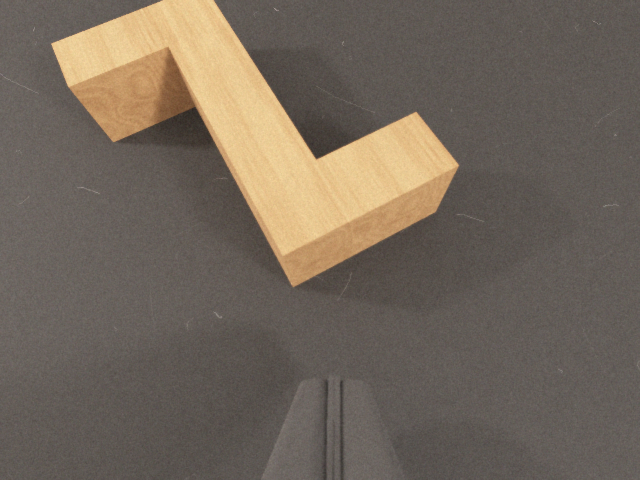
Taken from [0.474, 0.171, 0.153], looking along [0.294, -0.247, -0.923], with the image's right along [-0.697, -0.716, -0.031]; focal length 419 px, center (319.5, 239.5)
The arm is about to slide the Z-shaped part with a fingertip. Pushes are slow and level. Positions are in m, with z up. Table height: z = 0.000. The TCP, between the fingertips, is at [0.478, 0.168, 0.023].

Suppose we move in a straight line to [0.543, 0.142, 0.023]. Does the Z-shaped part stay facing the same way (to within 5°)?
Yes.

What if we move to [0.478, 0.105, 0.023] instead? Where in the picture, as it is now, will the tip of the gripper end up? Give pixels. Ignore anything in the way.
[469, 251]

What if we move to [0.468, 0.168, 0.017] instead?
[355, 418]
